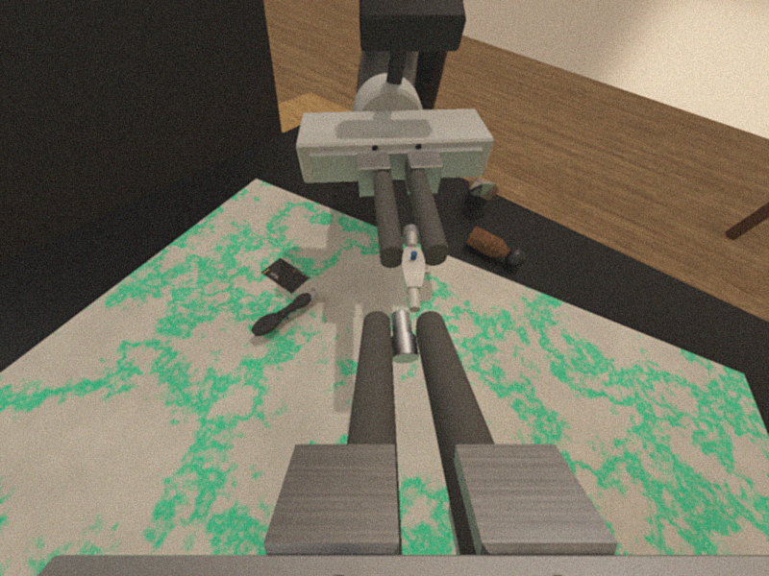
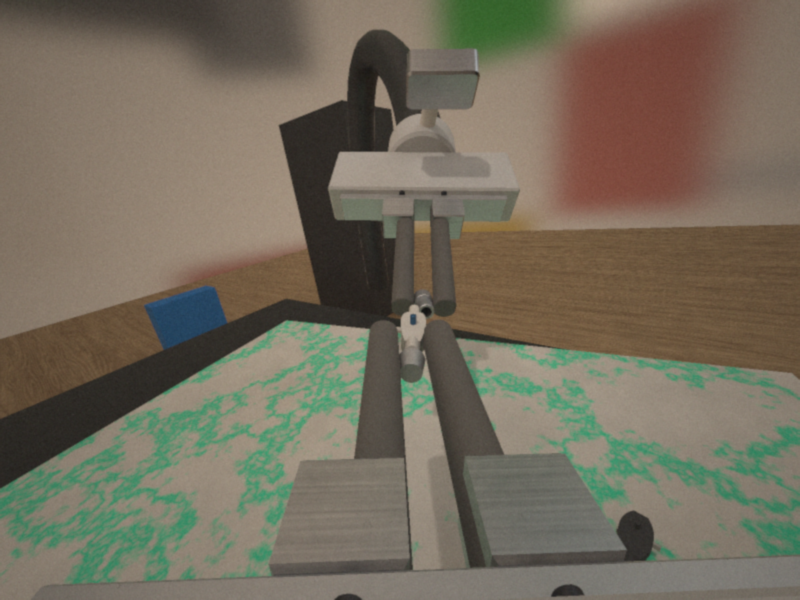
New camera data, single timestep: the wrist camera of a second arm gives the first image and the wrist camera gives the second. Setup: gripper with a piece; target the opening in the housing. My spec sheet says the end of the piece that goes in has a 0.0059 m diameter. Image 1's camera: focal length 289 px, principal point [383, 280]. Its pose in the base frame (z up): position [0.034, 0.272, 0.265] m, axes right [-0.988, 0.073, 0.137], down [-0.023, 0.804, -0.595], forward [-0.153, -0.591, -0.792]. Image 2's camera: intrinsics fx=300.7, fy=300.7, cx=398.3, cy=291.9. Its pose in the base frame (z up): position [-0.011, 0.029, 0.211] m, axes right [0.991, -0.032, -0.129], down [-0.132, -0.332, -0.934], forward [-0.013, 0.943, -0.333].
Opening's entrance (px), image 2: [426, 312]
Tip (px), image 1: [414, 309]
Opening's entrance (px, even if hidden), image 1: [400, 314]
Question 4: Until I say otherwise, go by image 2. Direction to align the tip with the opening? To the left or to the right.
Right
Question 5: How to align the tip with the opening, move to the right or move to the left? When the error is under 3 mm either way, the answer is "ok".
Right
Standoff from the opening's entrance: 0.001 m
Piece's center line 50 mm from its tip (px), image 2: [411, 356]
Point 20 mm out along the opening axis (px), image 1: [396, 283]
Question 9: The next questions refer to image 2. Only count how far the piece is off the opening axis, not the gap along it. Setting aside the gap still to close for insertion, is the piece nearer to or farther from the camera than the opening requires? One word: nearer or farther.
nearer
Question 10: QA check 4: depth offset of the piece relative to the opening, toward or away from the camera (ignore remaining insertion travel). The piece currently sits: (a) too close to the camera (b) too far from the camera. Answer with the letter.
a
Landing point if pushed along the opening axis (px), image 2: [414, 308]
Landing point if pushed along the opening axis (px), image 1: [414, 311]
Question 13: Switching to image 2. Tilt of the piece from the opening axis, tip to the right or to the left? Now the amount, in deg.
Right, 6°
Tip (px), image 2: [414, 309]
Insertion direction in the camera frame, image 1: [0.07, 0.80, -0.60]
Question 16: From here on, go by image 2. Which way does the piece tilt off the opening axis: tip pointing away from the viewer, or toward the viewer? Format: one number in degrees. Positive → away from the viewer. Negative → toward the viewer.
-1
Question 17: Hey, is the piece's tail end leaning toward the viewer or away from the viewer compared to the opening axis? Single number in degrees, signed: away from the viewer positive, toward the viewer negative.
1
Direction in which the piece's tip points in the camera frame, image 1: [-0.03, 0.77, -0.63]
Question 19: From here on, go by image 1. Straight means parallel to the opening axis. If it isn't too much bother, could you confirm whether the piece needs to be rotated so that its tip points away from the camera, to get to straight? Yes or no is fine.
Yes
